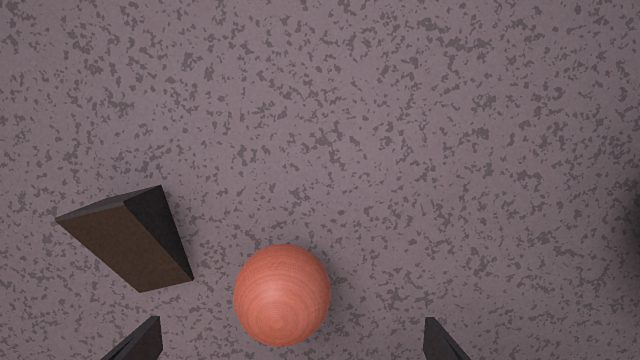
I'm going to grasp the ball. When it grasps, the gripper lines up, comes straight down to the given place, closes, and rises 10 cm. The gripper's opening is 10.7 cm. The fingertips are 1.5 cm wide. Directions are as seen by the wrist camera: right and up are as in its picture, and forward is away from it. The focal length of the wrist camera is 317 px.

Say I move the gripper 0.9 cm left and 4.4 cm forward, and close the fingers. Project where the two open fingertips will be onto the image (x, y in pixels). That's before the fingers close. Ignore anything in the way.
(185, 293) and (381, 294)

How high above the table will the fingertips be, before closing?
3.4 cm

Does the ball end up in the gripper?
Yes
